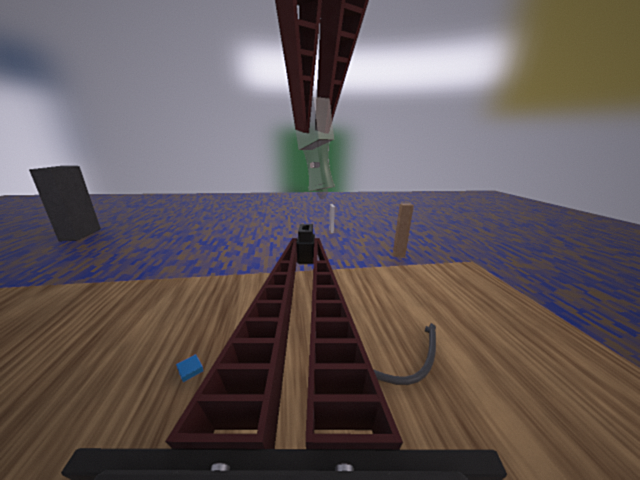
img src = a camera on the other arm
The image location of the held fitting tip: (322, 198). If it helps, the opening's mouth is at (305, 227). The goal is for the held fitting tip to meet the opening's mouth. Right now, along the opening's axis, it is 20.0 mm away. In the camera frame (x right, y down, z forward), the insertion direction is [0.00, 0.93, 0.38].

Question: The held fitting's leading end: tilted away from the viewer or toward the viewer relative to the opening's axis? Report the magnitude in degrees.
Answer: Toward, 13°

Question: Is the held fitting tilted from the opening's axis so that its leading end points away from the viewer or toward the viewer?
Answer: Toward

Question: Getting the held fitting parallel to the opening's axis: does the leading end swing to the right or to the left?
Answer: Left

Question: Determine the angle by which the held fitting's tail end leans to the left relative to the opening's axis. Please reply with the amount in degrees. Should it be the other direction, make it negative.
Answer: 7

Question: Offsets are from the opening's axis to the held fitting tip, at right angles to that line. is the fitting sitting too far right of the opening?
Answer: yes

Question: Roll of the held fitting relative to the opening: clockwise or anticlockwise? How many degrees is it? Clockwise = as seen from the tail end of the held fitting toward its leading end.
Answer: Hard to tell from this view: probably between 16° anticlockwise and 45° anticlockwise. I'd look again from closer, or from another side.
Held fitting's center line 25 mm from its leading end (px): (317, 159)
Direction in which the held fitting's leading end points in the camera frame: [0.13, 0.98, 0.16]
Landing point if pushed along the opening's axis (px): (322, 227)
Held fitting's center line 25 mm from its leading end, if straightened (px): (322, 159)
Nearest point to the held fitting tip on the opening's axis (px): (304, 199)
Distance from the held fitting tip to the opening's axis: 12 mm
